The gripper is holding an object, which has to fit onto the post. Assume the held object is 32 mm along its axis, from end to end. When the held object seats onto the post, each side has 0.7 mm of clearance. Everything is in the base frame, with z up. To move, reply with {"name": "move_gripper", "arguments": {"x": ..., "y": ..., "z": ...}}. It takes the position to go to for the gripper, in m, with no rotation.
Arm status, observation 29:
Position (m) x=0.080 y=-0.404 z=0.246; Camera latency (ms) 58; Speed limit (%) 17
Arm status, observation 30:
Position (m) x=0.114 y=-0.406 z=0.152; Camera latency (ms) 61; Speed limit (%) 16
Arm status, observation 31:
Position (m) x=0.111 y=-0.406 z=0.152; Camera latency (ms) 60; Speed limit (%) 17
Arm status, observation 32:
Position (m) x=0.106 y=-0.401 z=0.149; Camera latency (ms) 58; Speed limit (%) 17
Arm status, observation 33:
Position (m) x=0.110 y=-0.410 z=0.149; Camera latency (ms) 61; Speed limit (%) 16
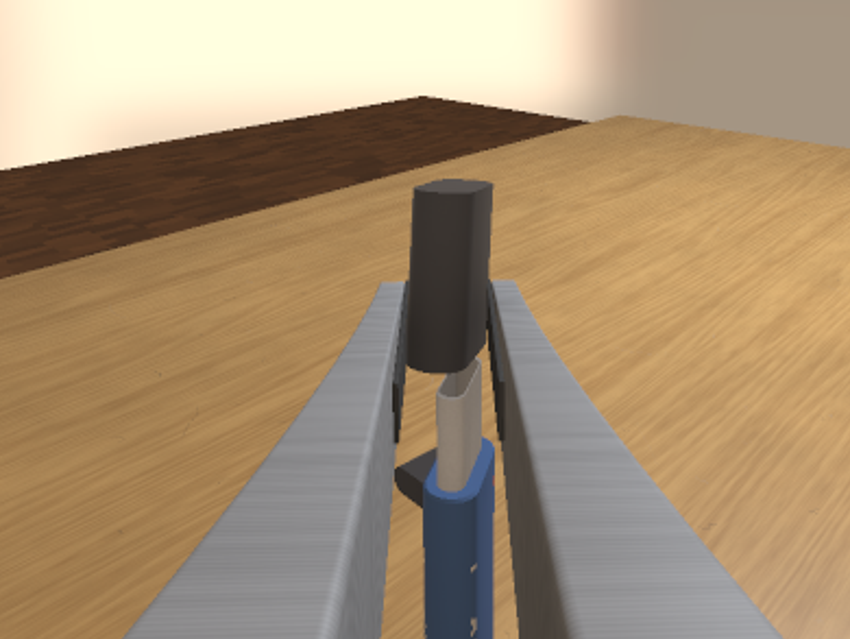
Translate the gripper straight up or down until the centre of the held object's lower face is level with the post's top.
{"name": "move_gripper", "arguments": {"x": 0.110, "y": -0.410, "z": 0.136}}
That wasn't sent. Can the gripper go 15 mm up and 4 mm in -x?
{"name": "move_gripper", "arguments": {"x": 0.106, "y": -0.410, "z": 0.164}}
